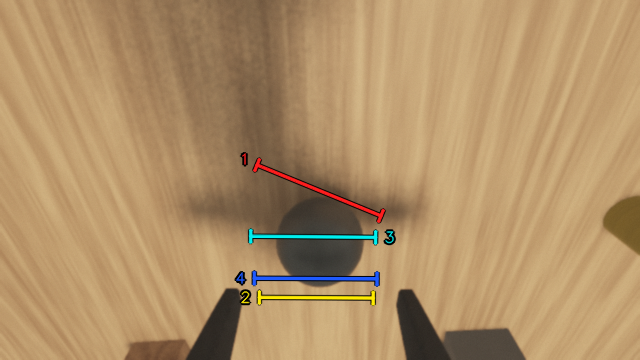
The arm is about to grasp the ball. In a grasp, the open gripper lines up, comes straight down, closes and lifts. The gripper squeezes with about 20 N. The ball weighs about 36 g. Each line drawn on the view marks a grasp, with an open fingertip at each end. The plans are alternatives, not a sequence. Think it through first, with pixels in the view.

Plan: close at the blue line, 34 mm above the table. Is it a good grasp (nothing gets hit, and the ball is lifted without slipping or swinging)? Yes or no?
Open fingertips: (254, 278) and (377, 278)
Way in: clear.
The fingers overlap it by 10 mm from their tips.
They meet a corner or a slope.
That's too steep for friction to hold.
Answer: No

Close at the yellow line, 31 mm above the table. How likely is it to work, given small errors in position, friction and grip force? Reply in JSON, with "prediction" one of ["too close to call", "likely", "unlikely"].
Open fingertips: (259, 297) and (373, 298)
Way in: clear.
Between the pads: nothing. They close 9 mm to the side of it.
Answer: {"prediction": "unlikely"}
